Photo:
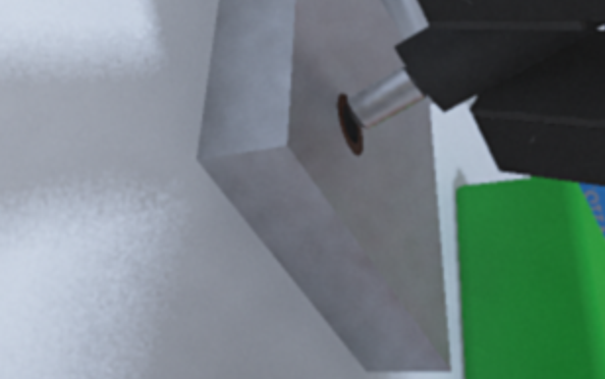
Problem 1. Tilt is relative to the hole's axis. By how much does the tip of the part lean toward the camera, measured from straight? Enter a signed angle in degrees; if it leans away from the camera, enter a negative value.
7°
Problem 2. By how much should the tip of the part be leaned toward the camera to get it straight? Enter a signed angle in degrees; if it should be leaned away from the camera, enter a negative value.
-7°
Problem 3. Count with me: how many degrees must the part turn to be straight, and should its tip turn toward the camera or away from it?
7 degrees, away from the camera.
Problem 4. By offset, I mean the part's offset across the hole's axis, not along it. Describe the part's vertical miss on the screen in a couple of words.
Too far up
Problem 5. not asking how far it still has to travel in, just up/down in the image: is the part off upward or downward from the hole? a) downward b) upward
b
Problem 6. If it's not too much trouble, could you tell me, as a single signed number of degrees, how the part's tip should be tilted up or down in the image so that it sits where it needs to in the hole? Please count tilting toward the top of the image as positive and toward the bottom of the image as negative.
+20°
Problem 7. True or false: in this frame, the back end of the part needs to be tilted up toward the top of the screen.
False
